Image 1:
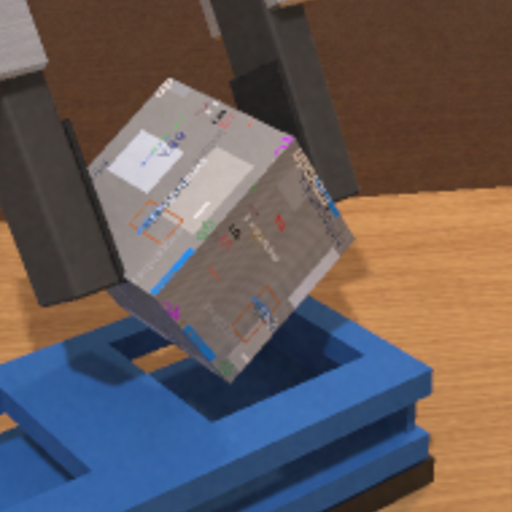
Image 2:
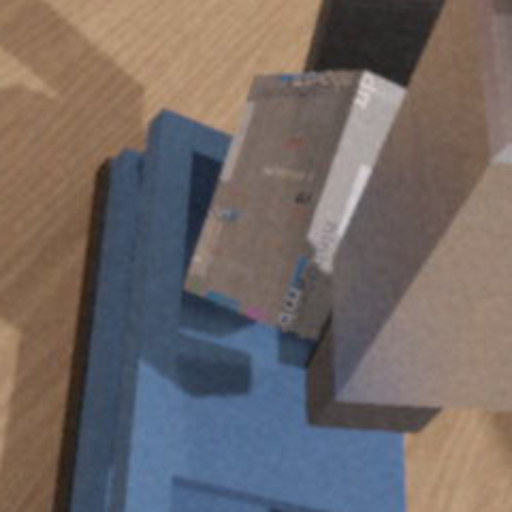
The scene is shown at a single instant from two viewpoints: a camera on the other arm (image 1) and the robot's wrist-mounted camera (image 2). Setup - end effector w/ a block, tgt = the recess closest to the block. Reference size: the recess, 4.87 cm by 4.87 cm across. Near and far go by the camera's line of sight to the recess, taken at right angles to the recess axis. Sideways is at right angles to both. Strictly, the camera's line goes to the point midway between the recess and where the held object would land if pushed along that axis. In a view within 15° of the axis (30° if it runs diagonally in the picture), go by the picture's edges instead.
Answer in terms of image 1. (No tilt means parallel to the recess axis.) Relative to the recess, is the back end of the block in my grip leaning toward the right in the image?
No
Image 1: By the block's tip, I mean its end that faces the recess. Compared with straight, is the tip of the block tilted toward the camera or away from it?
The tip is tilted 22° away from the camera.
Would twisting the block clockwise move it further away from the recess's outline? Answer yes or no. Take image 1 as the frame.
No
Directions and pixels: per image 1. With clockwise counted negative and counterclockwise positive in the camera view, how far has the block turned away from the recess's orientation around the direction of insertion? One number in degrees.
+2°
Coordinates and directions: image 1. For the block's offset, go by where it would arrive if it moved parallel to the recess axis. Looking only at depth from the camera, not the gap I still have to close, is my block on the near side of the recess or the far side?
It's on the far side.
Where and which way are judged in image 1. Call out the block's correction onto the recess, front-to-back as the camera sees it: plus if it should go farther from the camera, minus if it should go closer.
-5.8 mm
